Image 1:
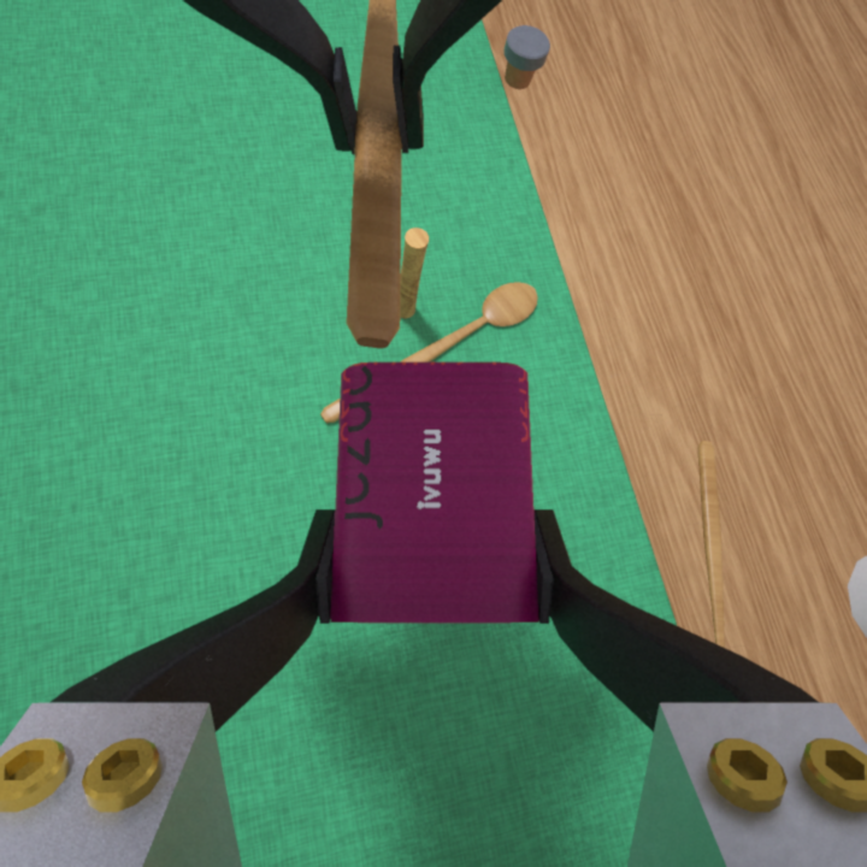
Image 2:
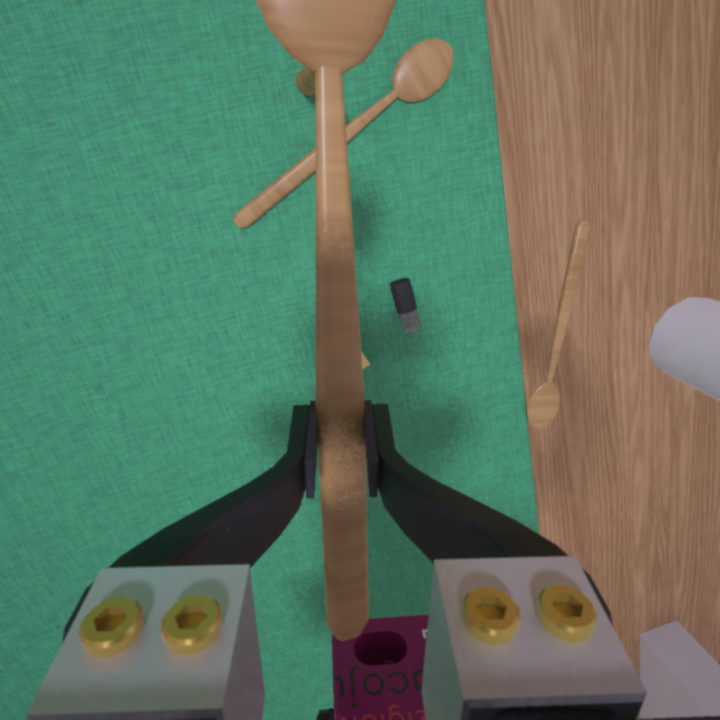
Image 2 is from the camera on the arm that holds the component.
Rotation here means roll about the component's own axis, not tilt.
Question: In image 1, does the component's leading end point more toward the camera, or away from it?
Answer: Toward

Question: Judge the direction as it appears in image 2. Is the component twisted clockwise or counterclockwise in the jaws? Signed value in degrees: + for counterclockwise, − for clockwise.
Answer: 18

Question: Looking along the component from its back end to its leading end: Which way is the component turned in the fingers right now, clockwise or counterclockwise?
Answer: Counterclockwise

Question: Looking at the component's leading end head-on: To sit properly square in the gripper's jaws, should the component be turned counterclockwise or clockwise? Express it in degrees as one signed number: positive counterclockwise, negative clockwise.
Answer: 18
